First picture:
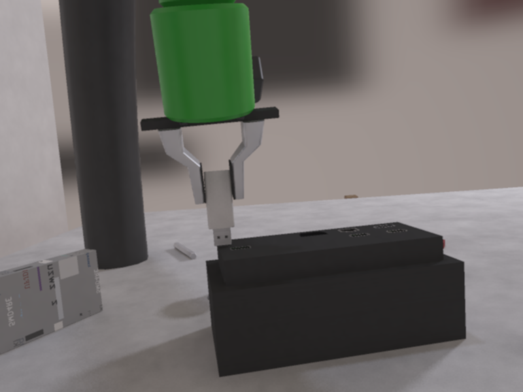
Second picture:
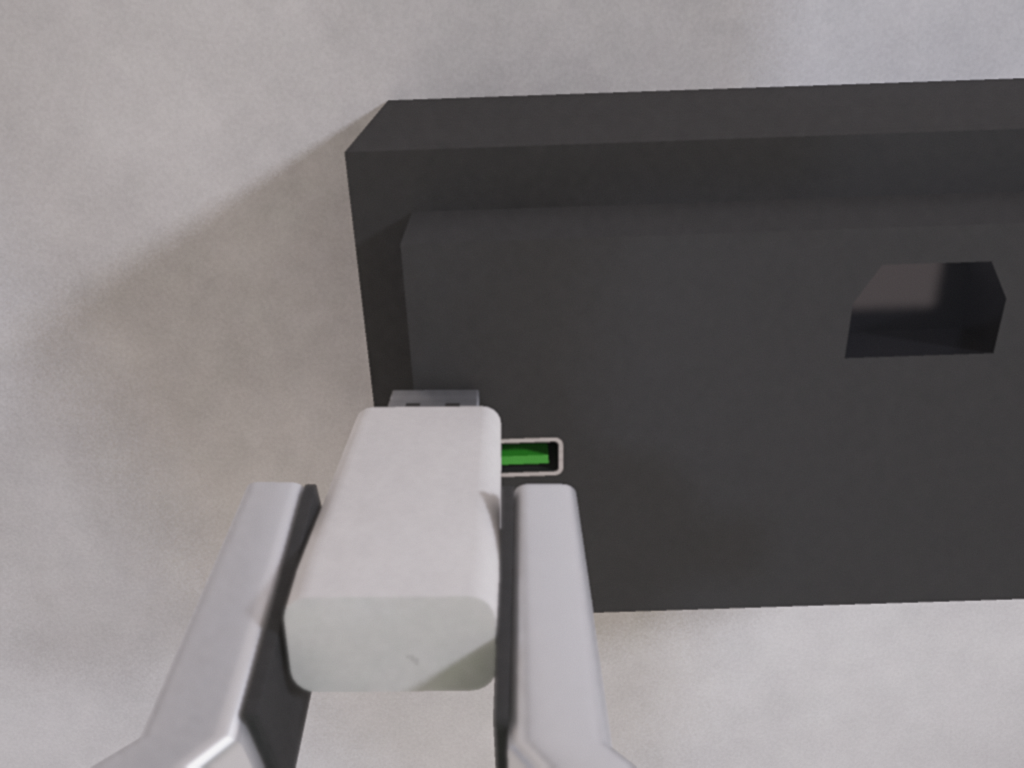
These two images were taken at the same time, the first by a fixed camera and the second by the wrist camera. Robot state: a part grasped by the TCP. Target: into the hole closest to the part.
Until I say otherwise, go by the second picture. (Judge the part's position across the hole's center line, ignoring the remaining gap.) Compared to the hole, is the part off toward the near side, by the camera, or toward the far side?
Toward the near side, 9 mm.
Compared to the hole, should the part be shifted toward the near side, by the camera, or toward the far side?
Toward the far side, 9 mm.
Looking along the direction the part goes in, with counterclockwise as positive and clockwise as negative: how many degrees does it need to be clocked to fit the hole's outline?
2°
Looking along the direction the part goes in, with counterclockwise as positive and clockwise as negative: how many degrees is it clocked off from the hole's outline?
-2°
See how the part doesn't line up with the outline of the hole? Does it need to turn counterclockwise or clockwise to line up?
counterclockwise
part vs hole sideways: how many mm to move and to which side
12 mm, right
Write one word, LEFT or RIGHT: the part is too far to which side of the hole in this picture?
LEFT
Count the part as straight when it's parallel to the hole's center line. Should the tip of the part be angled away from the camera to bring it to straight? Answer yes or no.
no
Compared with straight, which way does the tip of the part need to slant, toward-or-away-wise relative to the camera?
Toward the camera
